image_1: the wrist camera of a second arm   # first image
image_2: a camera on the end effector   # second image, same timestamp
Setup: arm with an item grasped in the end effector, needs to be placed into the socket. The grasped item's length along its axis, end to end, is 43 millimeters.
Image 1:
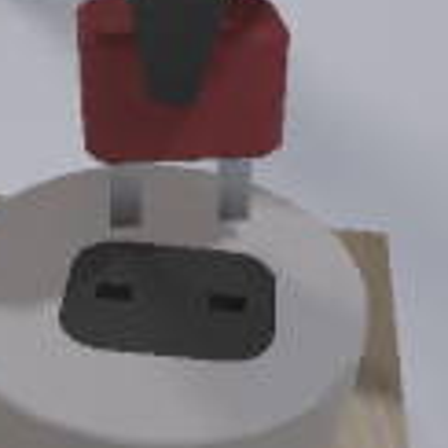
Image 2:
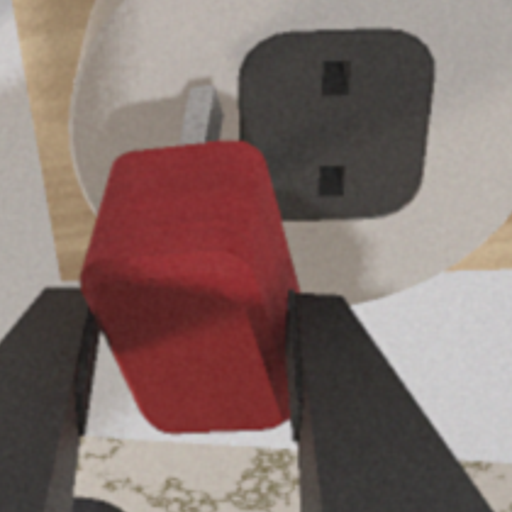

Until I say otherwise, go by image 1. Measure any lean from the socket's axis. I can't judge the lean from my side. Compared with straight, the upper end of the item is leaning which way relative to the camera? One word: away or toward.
away
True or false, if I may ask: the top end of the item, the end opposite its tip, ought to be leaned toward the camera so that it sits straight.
True
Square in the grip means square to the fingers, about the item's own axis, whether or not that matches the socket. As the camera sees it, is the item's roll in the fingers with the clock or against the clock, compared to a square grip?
against the clock
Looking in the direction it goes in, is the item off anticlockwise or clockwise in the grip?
anticlockwise
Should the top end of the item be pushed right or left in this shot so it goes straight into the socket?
Right.
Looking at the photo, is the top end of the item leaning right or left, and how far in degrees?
Left, 3°
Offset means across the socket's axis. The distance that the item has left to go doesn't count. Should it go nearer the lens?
Yes
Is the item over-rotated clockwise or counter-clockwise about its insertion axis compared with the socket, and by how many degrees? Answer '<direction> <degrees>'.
counter-clockwise 12
